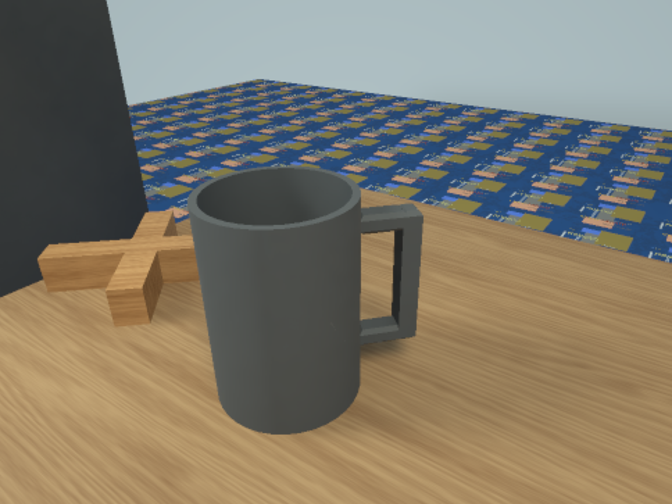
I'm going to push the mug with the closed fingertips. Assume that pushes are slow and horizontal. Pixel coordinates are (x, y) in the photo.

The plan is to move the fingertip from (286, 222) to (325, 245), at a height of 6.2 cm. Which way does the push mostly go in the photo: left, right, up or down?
right

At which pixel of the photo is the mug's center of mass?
(298, 304)

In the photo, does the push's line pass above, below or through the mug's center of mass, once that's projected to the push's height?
Above it

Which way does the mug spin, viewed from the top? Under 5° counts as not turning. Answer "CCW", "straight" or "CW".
CW
